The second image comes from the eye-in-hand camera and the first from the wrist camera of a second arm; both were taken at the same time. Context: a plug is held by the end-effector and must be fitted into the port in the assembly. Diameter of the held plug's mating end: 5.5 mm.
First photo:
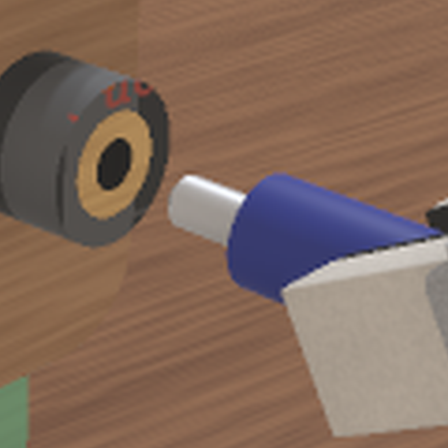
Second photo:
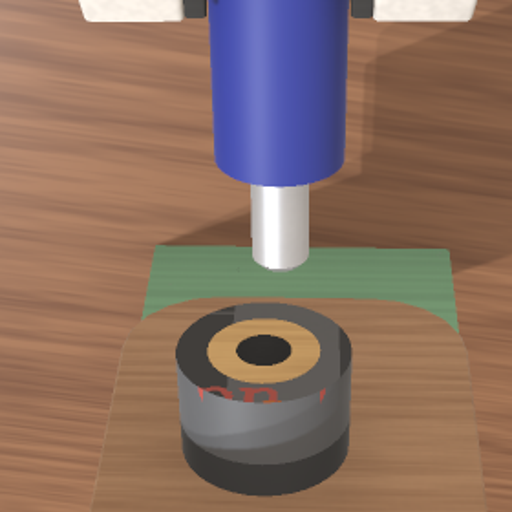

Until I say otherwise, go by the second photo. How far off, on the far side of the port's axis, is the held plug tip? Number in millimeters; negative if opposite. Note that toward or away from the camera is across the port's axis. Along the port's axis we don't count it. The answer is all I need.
0.0
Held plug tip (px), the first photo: (179, 198)
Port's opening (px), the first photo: (114, 164)
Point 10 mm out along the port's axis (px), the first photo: (188, 191)
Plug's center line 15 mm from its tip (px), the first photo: (297, 244)
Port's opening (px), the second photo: (264, 350)
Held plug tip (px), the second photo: (280, 261)
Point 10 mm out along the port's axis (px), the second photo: (262, 265)
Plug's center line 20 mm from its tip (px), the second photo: (279, 60)
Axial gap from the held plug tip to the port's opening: 10.4 mm
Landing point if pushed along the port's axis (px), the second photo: (281, 350)
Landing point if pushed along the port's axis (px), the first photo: (103, 169)
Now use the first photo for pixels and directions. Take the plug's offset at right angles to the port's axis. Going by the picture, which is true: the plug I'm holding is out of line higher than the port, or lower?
lower
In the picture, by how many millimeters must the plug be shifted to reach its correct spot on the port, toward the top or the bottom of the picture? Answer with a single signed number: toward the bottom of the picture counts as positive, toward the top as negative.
-0.9 mm
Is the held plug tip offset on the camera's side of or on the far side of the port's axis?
Camera's side
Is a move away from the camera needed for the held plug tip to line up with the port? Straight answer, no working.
Yes
